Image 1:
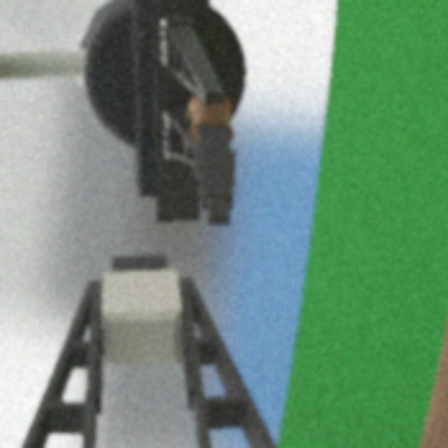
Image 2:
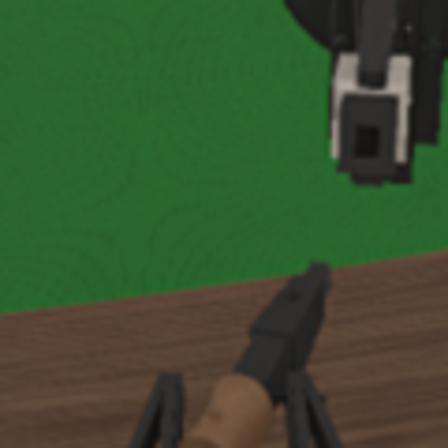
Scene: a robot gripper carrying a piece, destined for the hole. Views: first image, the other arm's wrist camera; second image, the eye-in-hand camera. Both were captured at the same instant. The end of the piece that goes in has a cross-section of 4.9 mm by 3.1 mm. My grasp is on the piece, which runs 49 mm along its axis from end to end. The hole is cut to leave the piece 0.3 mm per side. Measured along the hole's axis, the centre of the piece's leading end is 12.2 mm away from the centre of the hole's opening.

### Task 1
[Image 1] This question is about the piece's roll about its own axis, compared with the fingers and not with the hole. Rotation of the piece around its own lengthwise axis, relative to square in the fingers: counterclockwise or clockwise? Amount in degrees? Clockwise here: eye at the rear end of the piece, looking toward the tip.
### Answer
Hard to tell from this view: probably between 17° clockwise and 13° counterclockwise. A closer look or another angle would help.
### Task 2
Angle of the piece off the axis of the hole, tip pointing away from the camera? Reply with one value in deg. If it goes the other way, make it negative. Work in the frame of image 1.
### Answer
+12
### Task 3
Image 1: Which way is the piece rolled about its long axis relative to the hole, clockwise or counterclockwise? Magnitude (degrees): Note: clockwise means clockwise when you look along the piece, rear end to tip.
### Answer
Unclear from this view: somewhere between 11° clockwise and 19° counterclockwise. I'd look again from closer, or from another side.
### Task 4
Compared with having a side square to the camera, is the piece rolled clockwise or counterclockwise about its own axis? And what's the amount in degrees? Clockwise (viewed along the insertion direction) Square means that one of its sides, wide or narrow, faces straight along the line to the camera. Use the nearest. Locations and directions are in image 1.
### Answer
Unclear from this view: probably between 12° clockwise and 19° counterclockwise. A closer look or another angle would help.
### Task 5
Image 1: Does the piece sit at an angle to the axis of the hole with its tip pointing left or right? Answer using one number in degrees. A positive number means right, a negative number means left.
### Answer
-5
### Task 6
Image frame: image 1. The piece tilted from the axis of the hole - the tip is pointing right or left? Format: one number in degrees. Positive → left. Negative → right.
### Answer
+5
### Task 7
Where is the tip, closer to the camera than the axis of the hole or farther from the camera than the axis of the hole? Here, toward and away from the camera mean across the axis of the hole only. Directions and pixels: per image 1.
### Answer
Closer
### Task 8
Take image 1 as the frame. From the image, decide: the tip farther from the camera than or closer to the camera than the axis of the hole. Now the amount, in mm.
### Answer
Closer, 3.8 mm
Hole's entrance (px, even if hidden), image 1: x=140, y=274
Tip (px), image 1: x=219, y=220
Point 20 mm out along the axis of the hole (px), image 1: x=138, y=229
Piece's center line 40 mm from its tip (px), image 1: x=211, y=123
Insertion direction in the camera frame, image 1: [0.03, 0.30, -0.95]
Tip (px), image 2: x=322, y=273
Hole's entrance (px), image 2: x=366, y=142
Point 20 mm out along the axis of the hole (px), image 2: x=359, y=196
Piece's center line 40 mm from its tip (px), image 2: x=230, y=430
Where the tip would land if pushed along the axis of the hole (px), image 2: x=329, y=238
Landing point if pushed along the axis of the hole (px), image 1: x=225, y=247
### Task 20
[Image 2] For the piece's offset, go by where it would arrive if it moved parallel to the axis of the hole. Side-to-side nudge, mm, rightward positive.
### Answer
3.6 mm
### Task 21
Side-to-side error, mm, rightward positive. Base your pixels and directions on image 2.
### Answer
-3.6 mm
